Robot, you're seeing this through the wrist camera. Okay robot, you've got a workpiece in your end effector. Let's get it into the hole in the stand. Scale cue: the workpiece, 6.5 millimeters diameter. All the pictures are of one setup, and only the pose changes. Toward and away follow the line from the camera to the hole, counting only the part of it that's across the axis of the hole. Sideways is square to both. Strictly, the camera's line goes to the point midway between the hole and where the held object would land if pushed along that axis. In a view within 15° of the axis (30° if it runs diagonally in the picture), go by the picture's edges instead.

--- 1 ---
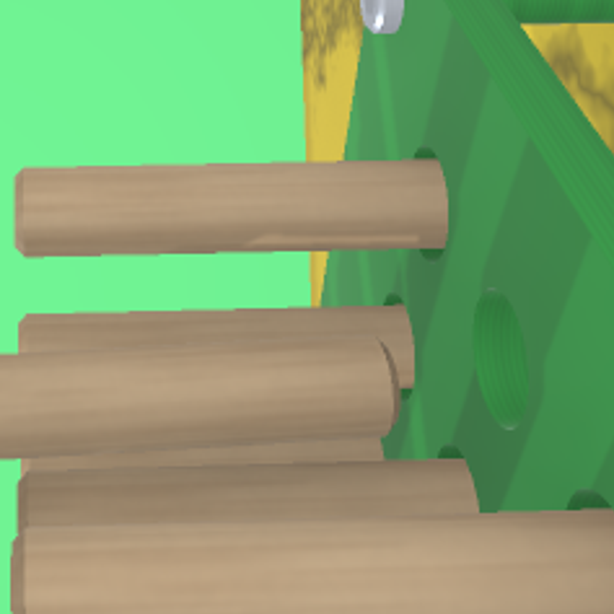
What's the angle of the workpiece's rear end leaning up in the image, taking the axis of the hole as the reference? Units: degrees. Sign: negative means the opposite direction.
-1.6

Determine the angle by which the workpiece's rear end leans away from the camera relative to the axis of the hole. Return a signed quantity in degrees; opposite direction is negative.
-1.8
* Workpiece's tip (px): (386, 384)
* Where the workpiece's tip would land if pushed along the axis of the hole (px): (476, 381)

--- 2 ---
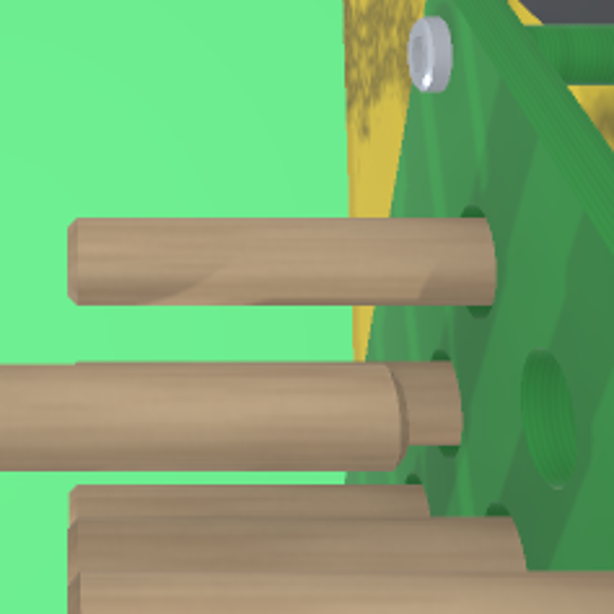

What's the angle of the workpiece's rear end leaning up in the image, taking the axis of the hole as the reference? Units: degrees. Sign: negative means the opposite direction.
0.0

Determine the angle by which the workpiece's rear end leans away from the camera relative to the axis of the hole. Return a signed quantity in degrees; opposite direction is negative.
0.0
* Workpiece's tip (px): (397, 417)
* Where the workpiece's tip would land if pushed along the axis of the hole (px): (547, 417)

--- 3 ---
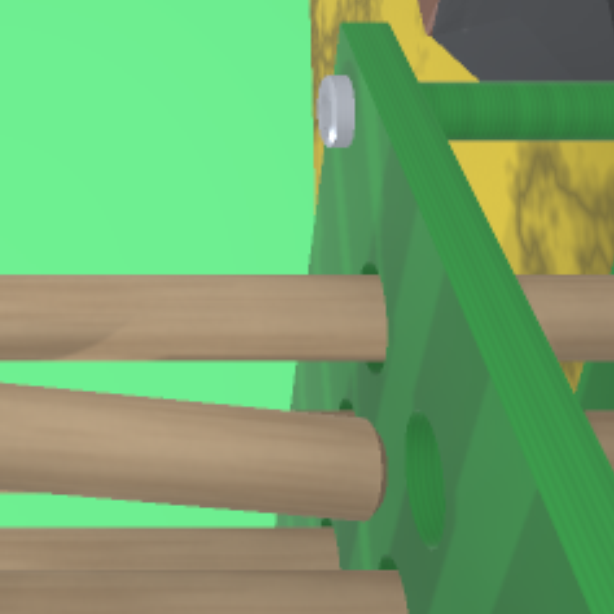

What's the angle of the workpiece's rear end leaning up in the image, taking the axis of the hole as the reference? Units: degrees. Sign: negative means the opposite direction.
4.7

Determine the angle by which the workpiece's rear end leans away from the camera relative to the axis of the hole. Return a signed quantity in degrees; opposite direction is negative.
-8.4
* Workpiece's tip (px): (372, 469)
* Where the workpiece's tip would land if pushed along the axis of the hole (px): (416, 469)

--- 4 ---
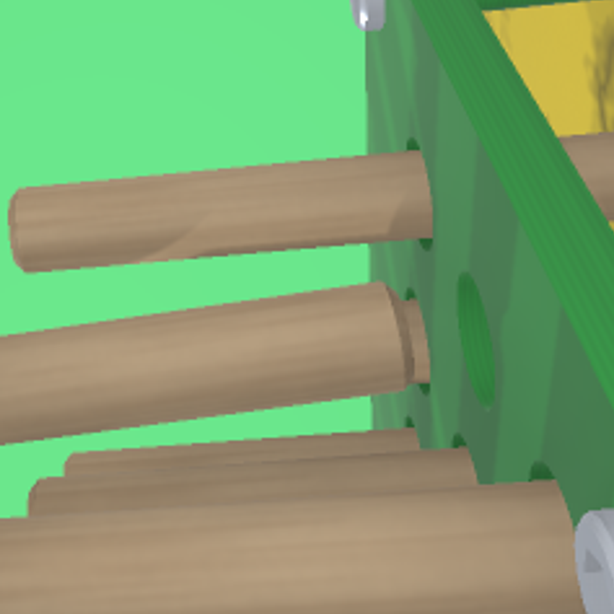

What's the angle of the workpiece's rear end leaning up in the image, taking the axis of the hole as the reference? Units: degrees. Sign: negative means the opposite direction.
-3.2

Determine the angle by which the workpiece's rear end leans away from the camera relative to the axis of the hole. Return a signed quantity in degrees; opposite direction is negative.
1.5
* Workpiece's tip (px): (403, 333)
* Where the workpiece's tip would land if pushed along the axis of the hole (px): (486, 326)

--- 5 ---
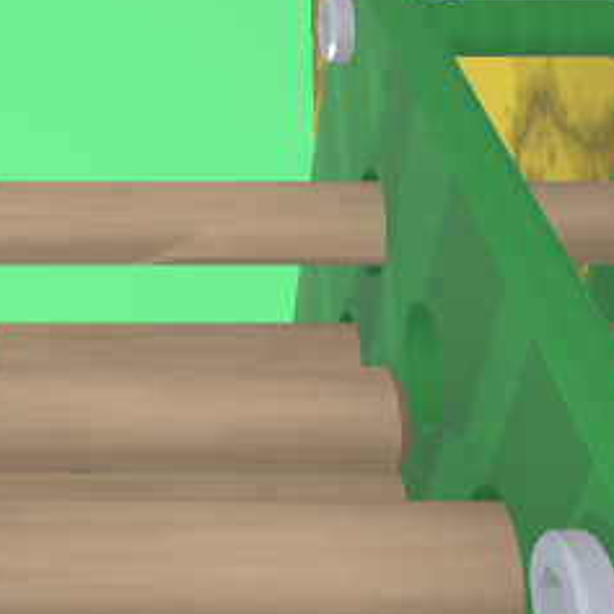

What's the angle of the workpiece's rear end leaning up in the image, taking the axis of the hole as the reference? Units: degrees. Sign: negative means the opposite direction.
0.3

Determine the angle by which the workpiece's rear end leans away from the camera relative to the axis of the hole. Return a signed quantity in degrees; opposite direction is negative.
0.3
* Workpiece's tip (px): (398, 420)
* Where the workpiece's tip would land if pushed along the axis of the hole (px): (440, 420)

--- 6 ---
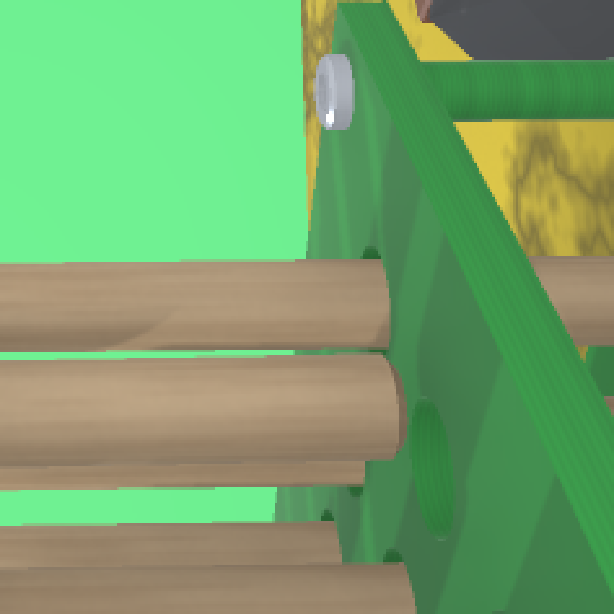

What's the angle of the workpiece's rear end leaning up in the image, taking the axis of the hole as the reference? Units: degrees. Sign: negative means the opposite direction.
-0.4

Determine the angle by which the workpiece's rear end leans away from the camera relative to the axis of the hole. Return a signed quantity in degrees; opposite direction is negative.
-0.2
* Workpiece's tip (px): (395, 405)
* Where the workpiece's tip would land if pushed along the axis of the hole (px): (425, 405)

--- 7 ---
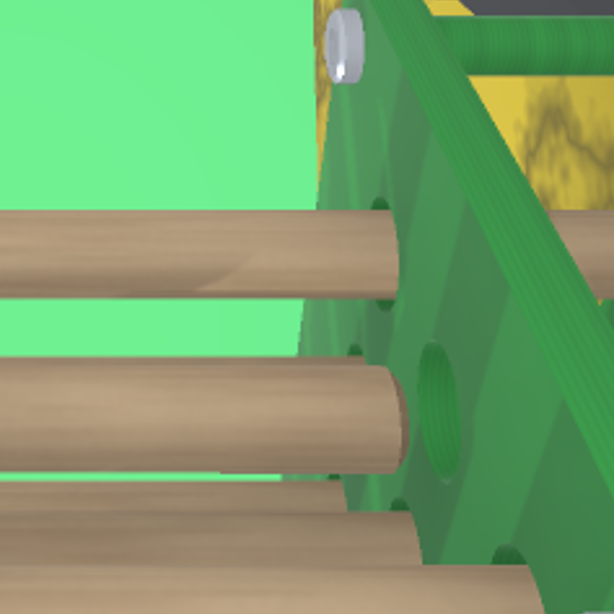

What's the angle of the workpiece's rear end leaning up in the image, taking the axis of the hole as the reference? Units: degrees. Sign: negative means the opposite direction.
0.2

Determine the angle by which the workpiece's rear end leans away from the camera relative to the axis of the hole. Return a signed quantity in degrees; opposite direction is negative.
0.2
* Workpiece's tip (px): (397, 419)
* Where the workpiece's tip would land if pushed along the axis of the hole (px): (435, 419)
